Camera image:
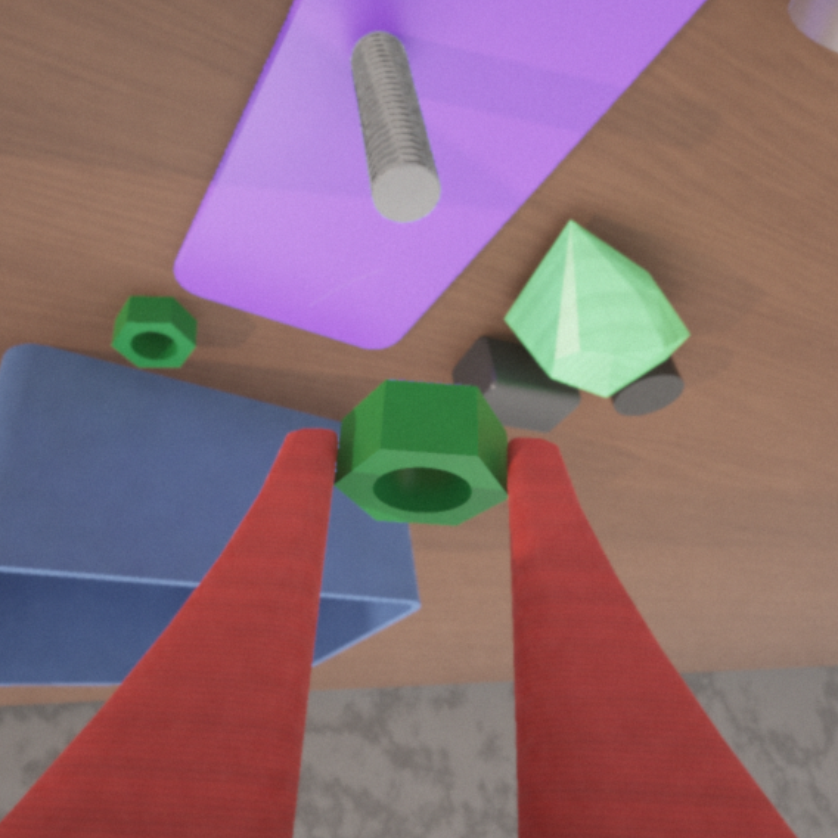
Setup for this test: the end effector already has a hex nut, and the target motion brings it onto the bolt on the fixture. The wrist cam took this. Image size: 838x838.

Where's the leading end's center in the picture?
(424, 423)
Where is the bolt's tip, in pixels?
(407, 195)
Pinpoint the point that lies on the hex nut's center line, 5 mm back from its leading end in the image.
(423, 462)
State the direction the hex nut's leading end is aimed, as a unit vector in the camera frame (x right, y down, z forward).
[0.04, -0.83, 0.55]
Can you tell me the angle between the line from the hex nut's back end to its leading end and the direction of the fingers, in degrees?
0
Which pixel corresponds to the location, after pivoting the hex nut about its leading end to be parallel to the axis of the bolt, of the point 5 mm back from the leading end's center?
(431, 462)
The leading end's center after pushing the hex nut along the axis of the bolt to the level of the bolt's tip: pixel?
(387, 213)
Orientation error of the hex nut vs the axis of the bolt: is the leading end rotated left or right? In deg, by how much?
10 degrees right
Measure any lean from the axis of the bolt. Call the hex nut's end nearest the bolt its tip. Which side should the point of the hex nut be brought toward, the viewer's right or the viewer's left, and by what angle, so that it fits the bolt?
The viewer's left, 10°
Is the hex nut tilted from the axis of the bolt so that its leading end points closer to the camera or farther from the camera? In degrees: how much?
2 degrees farther
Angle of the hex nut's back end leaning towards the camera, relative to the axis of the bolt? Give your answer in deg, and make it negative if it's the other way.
2
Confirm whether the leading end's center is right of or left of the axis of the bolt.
left
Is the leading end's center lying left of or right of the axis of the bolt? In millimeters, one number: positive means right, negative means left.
-3
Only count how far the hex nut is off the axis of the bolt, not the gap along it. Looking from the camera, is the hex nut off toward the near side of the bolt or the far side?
Far side
